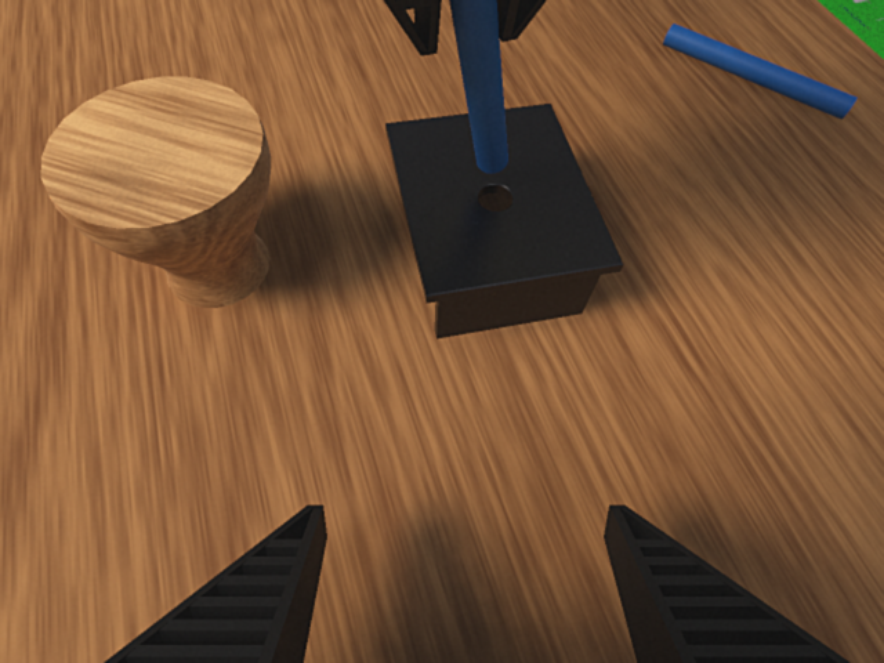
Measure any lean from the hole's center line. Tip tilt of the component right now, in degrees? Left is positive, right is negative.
-8°

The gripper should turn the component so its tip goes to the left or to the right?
So the tip goes to the left.

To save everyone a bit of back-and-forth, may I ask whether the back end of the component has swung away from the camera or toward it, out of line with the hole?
Toward

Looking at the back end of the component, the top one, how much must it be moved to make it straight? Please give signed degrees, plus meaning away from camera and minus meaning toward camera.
+15°

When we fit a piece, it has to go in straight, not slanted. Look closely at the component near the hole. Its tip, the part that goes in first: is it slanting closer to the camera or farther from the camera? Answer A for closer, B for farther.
B

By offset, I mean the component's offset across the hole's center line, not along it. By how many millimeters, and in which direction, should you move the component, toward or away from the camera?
5 mm toward the camera

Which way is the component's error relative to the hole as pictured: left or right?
Left
